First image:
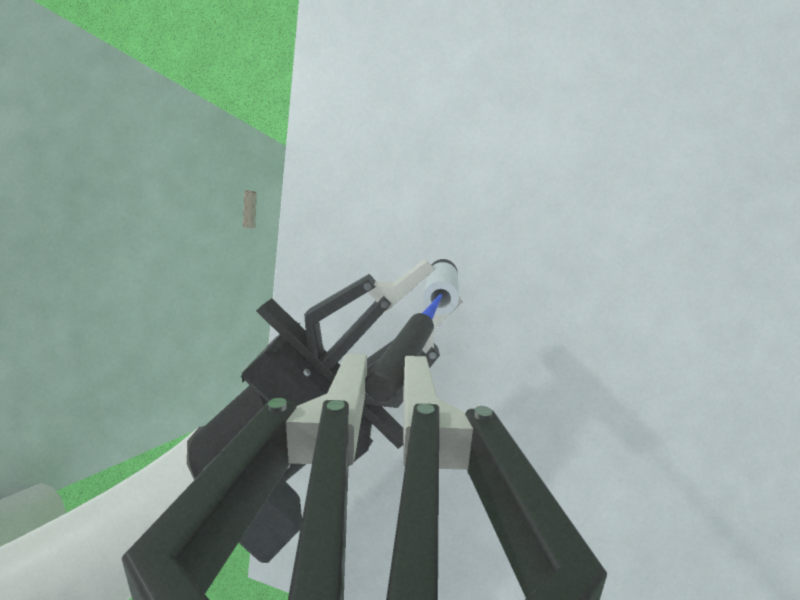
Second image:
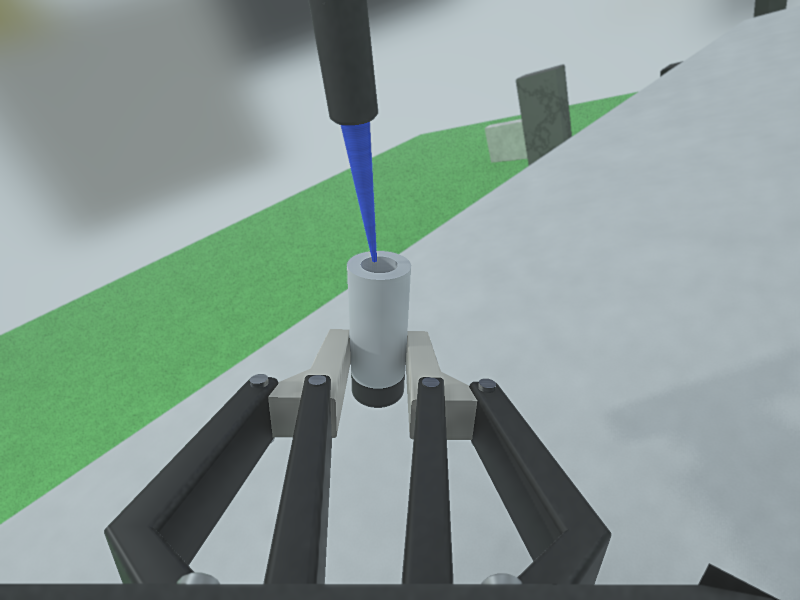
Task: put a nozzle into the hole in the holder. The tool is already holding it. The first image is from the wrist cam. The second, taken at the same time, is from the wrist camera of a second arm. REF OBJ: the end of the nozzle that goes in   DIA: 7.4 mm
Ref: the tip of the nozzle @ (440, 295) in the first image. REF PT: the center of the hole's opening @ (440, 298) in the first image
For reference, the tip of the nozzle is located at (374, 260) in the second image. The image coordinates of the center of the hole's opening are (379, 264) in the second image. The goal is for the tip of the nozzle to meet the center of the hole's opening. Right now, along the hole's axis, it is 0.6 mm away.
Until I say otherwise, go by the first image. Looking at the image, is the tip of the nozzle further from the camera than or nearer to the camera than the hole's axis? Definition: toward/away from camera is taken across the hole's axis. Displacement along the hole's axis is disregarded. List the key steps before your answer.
The first image: leading end at (440, 295), hole at (440, 298)
The second image: leading end at (374, 260), hole at (379, 264)
Let g be the gap along the axis, d the offset away from the first image's camera, and s the offset to the right in the first image
s ≈ -0.2 mm
In the first image it looks -1.6 mm out along the axis: 0.33 g + 0.94 d = -1.6
In the second image it looks 1.1 mm out along the axis: 0.89 g - 0.33 d + 0.3 s = 1.1
Solving: g = 0.6 mm, d = -1.9 mm
So: Nearer

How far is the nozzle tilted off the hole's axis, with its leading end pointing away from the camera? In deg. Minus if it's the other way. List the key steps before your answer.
Leading end at (440, 295)
50 mm back along its center line: (416, 332)
If it were straight, that would be at (437, 332)
The difference has a component of 1.9 px further from the camera
At about 2.11 px/mm, that's 1.9 / 2.11 = 0.9 mm
Its back end leans asin(0.9 / 50) = 1° that way, so its leading end points nearer to the camera
So: -1

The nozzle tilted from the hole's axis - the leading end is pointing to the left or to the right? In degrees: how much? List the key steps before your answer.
Leading end at (440, 295)
50 mm back along its center line: (416, 332)
If it were straight, that would be at (437, 332)
The difference has a component of 20.6 px to the left
At about 2.31 px/mm, that's 20.6 / 2.31 = 8.9 mm
Its back end leans asin(8.9 / 50) = 10° that way, so its leading end points to the right
So: 10° right
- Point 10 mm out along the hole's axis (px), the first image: (440, 304)
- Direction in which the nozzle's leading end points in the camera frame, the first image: [0.29, -0.34, 0.89]
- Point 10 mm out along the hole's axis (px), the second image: (379, 233)
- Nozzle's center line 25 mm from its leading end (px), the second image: (363, 183)
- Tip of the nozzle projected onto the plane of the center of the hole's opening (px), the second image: (374, 262)
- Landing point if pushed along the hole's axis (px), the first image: (440, 295)

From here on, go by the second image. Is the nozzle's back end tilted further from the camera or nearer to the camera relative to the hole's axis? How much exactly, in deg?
8° nearer
